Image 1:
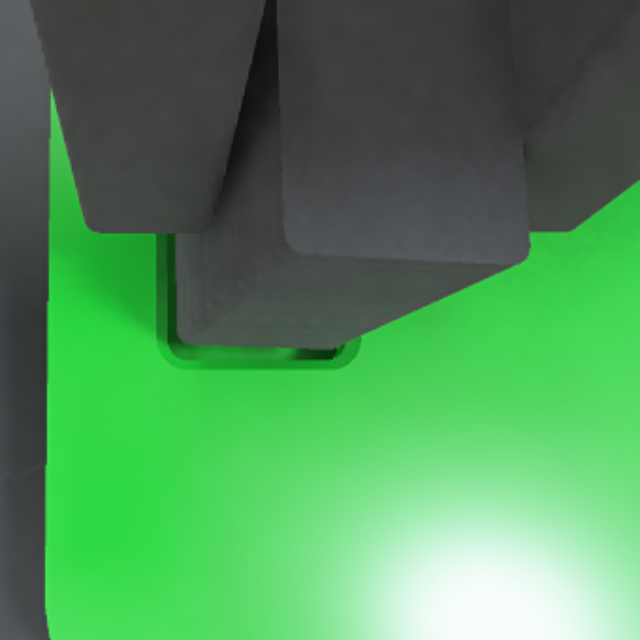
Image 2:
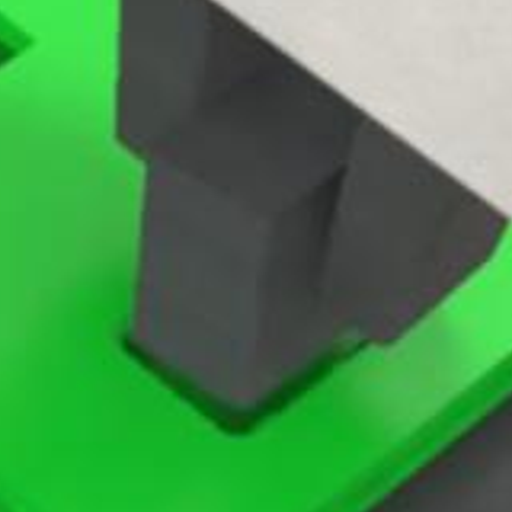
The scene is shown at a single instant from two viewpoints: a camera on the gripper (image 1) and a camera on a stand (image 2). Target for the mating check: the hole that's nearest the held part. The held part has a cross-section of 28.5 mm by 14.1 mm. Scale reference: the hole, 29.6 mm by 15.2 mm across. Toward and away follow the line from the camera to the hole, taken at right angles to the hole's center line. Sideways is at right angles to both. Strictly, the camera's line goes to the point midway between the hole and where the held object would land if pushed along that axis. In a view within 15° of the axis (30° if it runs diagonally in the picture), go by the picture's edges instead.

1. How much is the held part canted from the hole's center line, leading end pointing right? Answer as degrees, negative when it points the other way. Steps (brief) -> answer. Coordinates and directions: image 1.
Leading end at [256, 181]
20 mm back along its center line: [369, 44]
If it were straight, that would be at [316, 45]
The difference has a component of 48.3 px right
At about 16.96 px/mm, that's 48.3 / 16.96 = 2.8 mm
Its upper end leans asin(2.8 / 20) = 8° that way, so its leading end points left
Answer: -8
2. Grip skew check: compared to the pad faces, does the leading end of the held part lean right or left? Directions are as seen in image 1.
Left
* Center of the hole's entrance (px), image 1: [255, 189]
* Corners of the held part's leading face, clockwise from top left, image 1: [173, 17], [328, 32], [341, 349], [177, 344]
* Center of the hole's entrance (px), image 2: [280, 305]
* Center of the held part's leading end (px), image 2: [284, 296]
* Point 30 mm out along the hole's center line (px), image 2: [360, 83]
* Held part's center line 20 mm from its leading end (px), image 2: [306, 135]
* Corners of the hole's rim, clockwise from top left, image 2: [115, 334], [320, 184], [441, 276], [237, 433]
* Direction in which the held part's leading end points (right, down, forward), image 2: [0.07, 0.67, 0.73]
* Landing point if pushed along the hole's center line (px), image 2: [280, 306]
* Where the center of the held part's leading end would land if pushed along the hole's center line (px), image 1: [253, 188]
